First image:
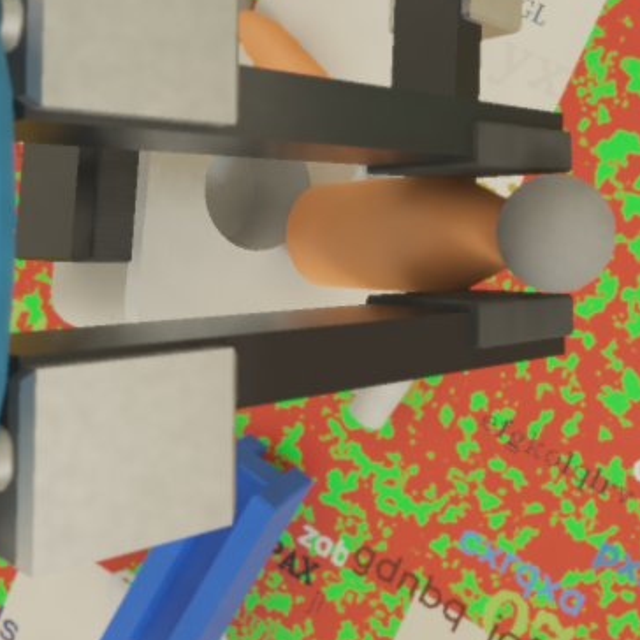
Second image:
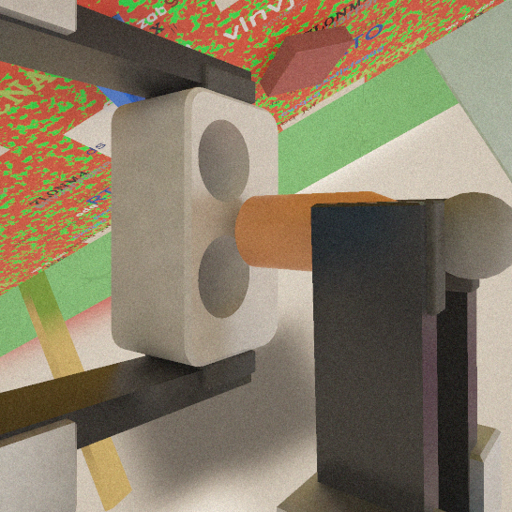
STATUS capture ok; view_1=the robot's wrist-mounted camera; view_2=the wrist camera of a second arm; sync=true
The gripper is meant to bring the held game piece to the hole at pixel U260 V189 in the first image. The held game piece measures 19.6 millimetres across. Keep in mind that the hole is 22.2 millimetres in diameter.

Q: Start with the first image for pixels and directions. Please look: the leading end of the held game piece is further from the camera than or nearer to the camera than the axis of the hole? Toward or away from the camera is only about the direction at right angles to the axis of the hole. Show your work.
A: The first image: leading end at (328, 234), hole at (260, 189)
The second image: leading end at (256, 231), hole at (225, 276)
Let g be the gap along the axis, d the offset away from the first image's camera, and s the offset downward in the first image
s ≈ 7.8 mm
In the first image it looks 12.4 mm out along the axis: 0.55 g + 0.83 d - 0.03 s = 12.4
In the second image it looks 7.5 mm out along the axis: 0.79 g - 0.11 d + 0.61 s = 7.5
Solving: g = 5.1 mm, d = 11.8 mm
=> Further

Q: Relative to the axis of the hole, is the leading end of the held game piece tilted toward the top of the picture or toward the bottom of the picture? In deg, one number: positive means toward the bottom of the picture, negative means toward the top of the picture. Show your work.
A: Leading end at (328, 234)
50 mm back along its center line: (532, 233)
If it were straight, that would be at (534, 246)
The difference has a component of 13.7 px toward the top of the picture
At about 6.64 px/mm, that's 13.7 / 6.64 = 2.1 mm
Its tail end leans asin(2.1 / 50) = 2° that way, so its leading end points toward the bottom of the picture
=> 2

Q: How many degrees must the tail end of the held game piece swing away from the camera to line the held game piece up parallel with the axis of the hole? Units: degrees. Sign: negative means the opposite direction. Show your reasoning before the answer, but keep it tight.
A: If it were straight, the held game piece would be seen about 37° from end-on
It's seen about 37° from end-on
Its tail end leans 37 - 37 = 0°
=> 0
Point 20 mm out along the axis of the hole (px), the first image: (328, 190)
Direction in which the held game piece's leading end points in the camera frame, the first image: [-0.75, 0.04, 0.66]
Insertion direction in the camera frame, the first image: [-0.75, 0.00, 0.66]
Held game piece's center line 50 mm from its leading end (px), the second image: (448, 235)
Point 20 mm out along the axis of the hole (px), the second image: (289, 281)
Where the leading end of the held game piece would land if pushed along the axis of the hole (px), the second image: (241, 231)
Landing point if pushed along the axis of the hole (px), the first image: (312, 233)

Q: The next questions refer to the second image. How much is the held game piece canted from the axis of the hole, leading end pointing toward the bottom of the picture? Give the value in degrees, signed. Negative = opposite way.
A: -1
